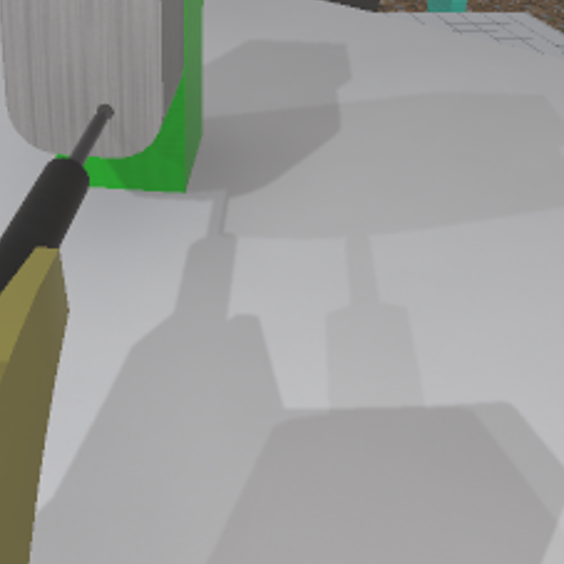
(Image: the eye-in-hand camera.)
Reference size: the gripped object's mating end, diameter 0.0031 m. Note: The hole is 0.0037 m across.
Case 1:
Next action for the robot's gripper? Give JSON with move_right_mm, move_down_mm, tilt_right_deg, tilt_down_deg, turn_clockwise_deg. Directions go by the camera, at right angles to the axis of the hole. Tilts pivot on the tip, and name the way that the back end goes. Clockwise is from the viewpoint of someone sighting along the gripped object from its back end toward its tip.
{"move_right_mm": 0.1, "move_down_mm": 0.1, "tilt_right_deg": -1, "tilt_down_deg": 0, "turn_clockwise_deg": 0}
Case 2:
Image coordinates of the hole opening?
(105, 111)
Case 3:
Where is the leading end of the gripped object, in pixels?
(104, 111)
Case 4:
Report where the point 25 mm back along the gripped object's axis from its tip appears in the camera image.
(75, 162)
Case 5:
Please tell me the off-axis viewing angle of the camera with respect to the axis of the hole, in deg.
26
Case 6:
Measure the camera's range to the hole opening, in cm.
17.1 cm
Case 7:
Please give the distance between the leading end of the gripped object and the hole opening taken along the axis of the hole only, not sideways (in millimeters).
0.2
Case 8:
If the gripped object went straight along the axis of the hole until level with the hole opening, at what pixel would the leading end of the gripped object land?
(104, 111)
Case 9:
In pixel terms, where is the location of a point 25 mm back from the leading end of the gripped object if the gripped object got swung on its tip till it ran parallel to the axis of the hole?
(73, 162)
